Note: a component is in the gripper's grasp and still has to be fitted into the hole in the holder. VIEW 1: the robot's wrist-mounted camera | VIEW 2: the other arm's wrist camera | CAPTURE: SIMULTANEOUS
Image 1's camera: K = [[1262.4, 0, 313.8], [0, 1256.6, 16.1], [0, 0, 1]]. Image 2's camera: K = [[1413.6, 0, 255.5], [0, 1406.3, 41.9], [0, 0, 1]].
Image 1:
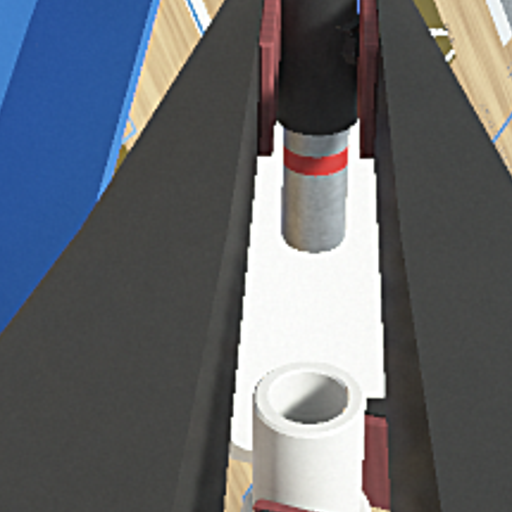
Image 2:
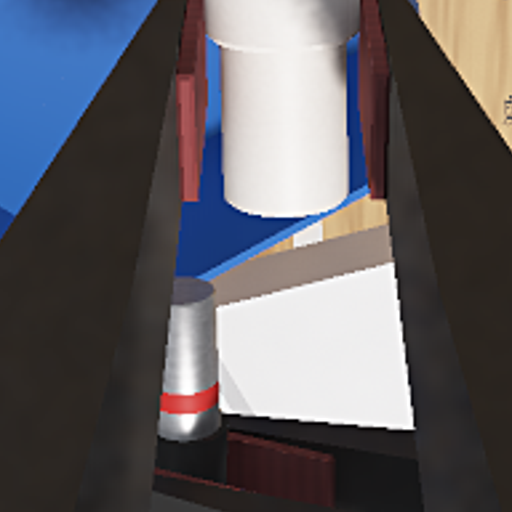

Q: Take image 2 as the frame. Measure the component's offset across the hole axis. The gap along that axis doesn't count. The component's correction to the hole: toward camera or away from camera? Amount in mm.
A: Toward camera, 6.4 mm.

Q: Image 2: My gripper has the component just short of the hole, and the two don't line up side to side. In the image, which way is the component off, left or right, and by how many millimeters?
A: Left, 12.3 mm

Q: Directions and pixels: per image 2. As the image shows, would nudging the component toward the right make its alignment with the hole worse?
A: No
